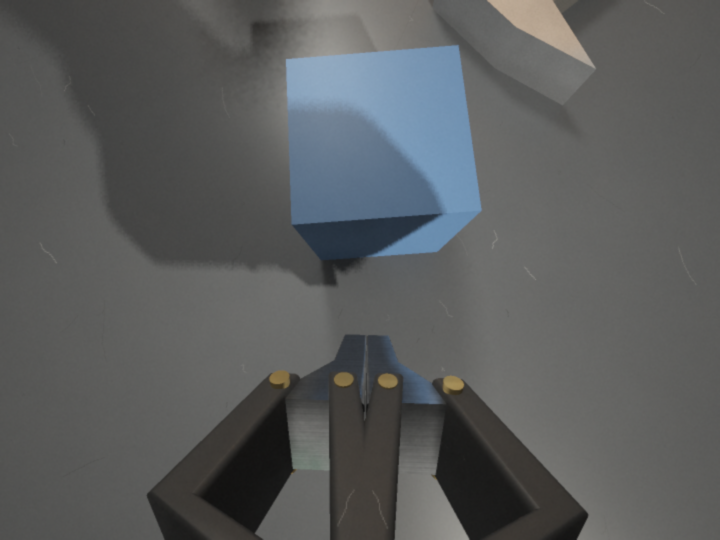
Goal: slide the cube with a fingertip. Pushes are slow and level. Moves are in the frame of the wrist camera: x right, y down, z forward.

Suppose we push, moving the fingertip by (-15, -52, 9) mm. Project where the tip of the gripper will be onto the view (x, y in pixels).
(322, 211)

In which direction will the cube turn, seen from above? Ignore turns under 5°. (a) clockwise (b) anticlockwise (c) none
a

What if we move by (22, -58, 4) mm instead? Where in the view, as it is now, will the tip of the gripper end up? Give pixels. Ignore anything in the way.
(430, 188)

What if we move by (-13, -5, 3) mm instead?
(328, 348)

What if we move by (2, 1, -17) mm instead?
(375, 391)

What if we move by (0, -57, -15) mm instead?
(367, 173)

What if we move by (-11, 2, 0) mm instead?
(332, 372)

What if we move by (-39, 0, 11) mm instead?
(255, 356)
